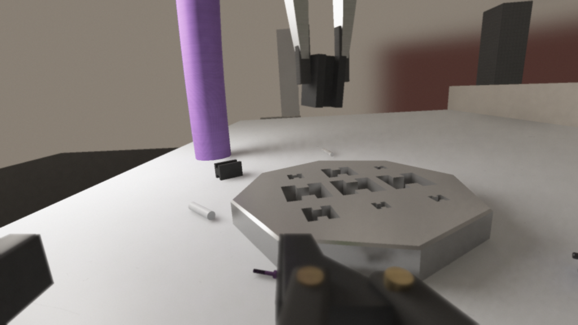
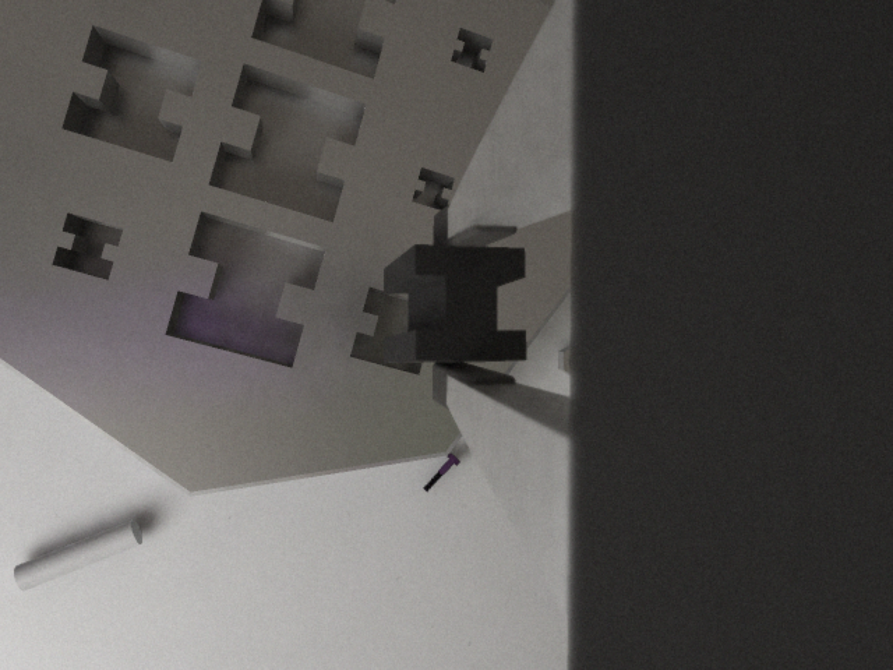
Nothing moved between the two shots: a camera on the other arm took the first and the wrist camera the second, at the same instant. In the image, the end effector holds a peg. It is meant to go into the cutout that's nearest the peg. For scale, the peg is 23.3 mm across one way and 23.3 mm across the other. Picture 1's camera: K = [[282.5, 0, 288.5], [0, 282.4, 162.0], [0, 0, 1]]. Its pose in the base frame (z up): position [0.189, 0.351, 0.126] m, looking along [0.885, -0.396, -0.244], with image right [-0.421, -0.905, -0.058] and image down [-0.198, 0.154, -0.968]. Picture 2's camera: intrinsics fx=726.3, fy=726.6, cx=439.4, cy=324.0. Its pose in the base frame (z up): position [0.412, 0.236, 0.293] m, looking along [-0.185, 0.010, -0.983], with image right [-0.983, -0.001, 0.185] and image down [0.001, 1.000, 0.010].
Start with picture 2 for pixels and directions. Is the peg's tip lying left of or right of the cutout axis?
left
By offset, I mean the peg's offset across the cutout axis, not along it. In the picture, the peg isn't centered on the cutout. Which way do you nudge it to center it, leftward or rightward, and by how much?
Rightward, 2 mm
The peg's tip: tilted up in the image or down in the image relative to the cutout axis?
down
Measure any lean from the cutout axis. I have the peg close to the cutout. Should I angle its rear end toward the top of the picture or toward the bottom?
Bottom
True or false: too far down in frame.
False
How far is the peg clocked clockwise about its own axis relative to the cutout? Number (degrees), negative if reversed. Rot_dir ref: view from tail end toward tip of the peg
-15
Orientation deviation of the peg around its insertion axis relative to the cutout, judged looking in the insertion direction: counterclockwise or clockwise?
counterclockwise
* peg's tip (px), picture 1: (321,106)
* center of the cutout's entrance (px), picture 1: (319,212)
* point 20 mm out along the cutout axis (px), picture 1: (319,190)
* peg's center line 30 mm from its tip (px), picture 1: (323,65)
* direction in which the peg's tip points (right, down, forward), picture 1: [-0.03, 0.96, 0.27]
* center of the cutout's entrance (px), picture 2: (394,331)
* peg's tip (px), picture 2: (429,316)
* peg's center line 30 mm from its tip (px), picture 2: (462,305)
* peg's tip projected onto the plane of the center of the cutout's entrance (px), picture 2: (389,316)
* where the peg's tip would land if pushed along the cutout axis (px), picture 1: (324,210)
